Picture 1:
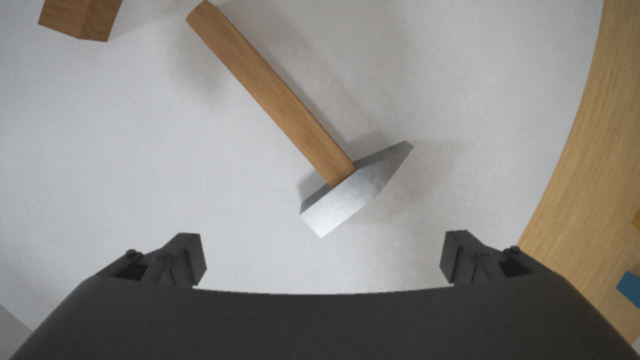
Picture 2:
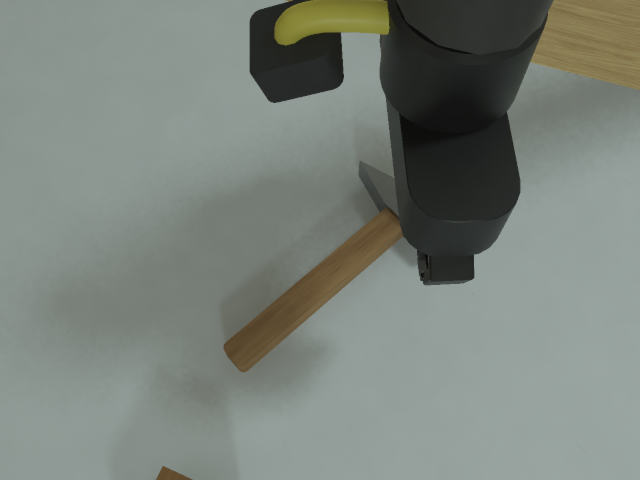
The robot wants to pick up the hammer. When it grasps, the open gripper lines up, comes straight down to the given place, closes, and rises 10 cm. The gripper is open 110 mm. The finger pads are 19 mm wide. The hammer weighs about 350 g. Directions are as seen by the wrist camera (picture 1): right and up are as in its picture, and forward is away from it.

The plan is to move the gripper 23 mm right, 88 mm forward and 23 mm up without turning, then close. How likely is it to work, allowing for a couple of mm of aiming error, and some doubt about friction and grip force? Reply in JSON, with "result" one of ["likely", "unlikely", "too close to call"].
{"result": "likely"}
